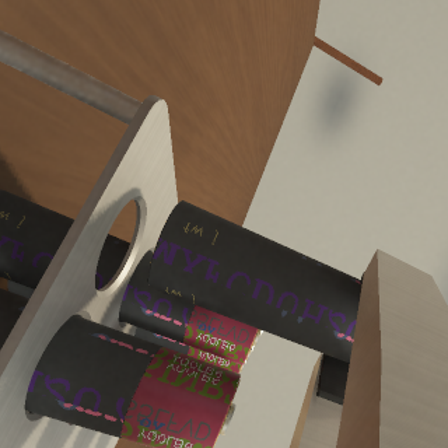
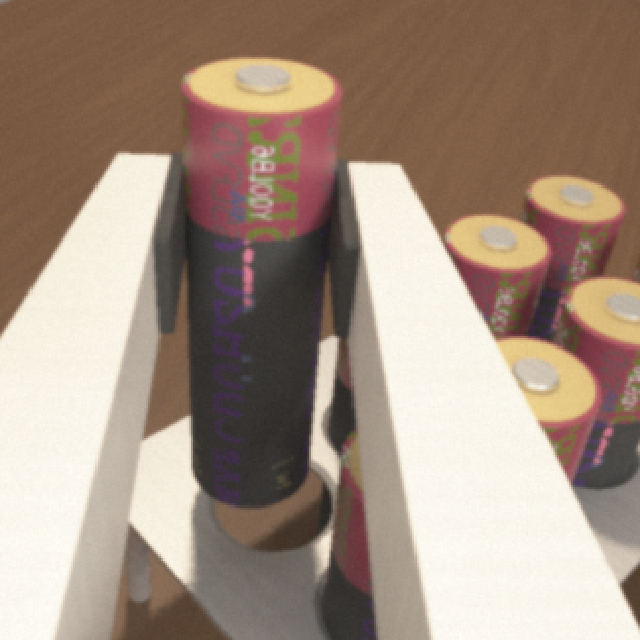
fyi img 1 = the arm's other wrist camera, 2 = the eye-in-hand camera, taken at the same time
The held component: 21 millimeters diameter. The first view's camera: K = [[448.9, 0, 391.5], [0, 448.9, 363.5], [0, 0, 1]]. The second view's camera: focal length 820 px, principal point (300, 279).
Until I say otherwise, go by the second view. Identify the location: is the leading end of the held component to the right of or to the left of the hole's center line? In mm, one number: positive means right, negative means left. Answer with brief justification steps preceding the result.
Tip at (250, 463), hole at (274, 498)
Gap along the axis ≈ 8.0 mm
Pushed straight in, it lands at (249, 493)
Its miss has a component of 25.3 px left
Scale that way ≈ 5.47 px/mm
Offset = 25.3 / 5.47 = 4.6 mm
Final answer: -4.6
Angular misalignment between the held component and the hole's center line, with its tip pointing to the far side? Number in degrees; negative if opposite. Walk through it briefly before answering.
If it were straight, the held component would be seen about 42° from end-on
It's seen about 43° from end-on
Its rear end leans 43 - 42 = 1° to the far side, so its tip points to the near side
Final answer: -1
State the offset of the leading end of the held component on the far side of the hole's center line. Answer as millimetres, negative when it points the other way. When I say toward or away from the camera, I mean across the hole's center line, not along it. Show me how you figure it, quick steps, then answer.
The second view: tip at (250, 463), hole at (274, 498)
The first view: tip at (166, 244), hole at (122, 247)
Let g be the gap along the axis, d the offset away from the second view's camera, and s the offset to the right in the second view
s ≈ -4.6 mm
In the second view it looks 5.8 mm out along the axis: 0.64 g + 0.77 d + 0.02 s = 5.8
In the first view it looks 7.3 mm out along the axis: 0.96 g + 0.23 d + 0.13 s = 7.3
Solving: g = 8.0 mm, d = 1.0 mm
Final answer: 1.0
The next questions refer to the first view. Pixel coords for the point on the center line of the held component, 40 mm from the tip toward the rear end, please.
(330, 312)
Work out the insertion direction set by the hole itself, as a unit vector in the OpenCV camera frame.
[-0.88, -0.36, -0.31]
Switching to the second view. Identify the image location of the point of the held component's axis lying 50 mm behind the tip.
(258, 217)
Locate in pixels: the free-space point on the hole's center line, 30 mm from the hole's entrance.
(281, 375)
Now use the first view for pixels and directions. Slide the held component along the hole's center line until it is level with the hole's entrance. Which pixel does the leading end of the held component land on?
(128, 228)
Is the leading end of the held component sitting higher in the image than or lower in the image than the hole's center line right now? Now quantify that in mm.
Higher, 4.5 mm
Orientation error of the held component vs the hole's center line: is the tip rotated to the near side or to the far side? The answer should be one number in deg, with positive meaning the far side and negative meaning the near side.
-1
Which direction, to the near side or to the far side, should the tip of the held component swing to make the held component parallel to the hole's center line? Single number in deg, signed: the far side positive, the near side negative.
1
